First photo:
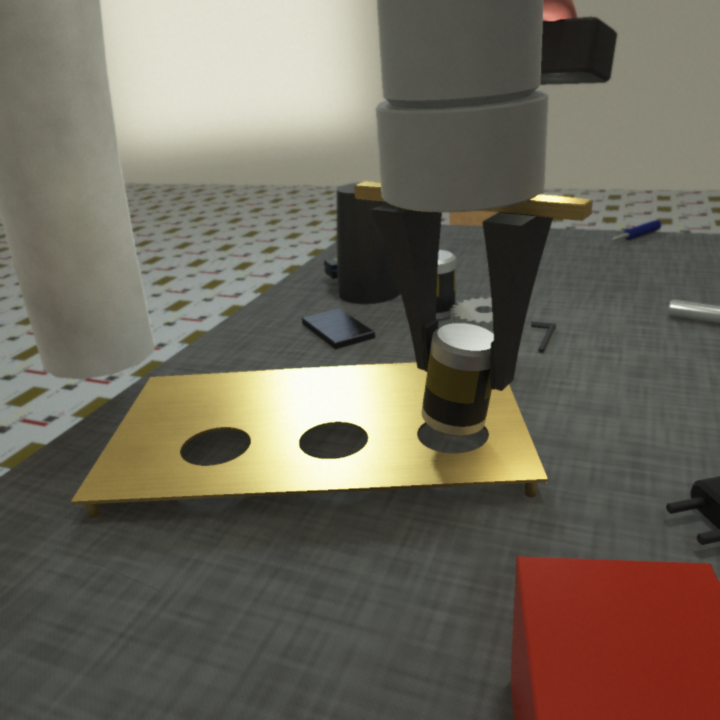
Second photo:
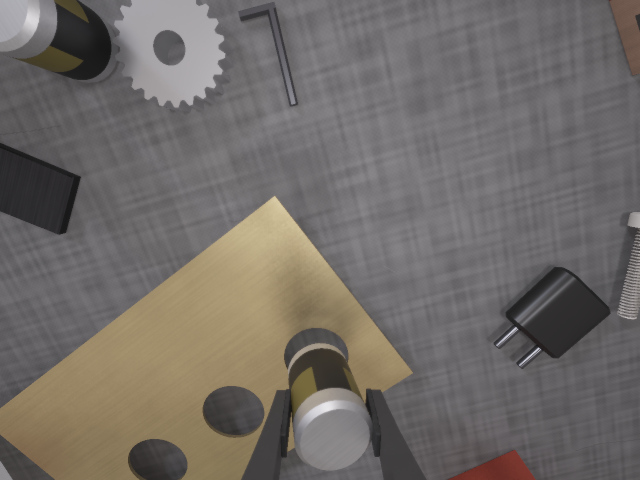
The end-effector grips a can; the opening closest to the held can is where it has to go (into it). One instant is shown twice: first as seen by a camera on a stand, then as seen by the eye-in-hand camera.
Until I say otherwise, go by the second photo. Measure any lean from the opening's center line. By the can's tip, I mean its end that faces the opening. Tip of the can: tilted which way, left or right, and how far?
8° to the left
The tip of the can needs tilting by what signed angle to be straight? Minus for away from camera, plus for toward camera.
+2°
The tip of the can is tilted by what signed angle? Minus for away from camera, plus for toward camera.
-2°
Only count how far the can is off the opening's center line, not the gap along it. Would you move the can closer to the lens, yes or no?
Yes
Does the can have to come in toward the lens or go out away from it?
in
